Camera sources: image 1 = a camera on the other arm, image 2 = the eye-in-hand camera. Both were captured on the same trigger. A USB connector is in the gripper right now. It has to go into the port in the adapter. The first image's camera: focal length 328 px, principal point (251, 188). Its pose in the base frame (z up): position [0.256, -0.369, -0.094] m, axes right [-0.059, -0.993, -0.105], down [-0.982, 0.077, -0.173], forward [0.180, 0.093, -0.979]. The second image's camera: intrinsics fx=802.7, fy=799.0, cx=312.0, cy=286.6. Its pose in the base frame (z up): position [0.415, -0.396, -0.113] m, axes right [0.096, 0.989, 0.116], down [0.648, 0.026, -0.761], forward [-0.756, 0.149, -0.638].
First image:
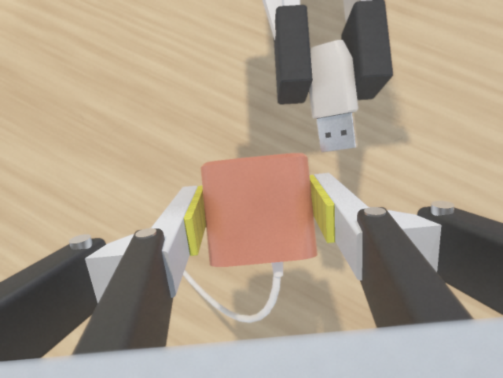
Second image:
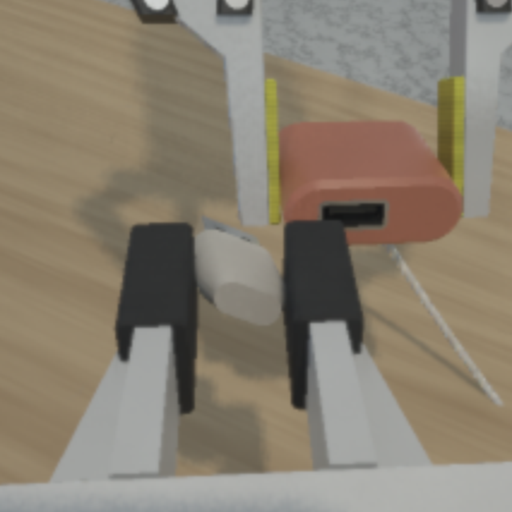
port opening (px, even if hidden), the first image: (267, 157)
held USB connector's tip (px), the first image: (339, 149)
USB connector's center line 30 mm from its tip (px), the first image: (328, 61)
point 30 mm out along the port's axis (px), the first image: (258, 70)
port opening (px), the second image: (353, 215)
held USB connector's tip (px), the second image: (225, 236)
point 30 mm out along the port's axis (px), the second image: (385, 294)
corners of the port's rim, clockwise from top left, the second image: (322, 205), (385, 202), (383, 225), (321, 228)
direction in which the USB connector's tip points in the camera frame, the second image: [-0.20, -0.36, 0.91]
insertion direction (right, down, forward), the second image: [-0.13, -0.52, 0.85]
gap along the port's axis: 0.6 mm
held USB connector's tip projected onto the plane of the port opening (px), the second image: (225, 234)
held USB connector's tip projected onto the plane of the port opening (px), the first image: (339, 151)
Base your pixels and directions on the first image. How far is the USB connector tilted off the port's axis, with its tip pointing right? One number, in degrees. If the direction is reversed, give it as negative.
+2.3
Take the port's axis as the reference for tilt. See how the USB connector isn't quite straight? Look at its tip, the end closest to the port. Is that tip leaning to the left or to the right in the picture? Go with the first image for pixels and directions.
Right
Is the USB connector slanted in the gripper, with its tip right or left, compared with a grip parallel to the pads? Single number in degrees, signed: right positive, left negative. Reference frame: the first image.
+6.3
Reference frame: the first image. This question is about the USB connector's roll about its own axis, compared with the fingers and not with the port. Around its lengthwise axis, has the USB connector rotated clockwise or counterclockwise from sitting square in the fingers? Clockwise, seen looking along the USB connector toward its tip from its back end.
clockwise
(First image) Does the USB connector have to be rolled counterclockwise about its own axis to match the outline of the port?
yes
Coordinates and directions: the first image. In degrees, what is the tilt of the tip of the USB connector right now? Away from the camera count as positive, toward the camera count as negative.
+10.0°
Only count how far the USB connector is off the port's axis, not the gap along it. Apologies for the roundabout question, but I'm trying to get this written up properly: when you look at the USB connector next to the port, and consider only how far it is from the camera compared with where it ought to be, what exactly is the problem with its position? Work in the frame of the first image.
It's too far from the camera
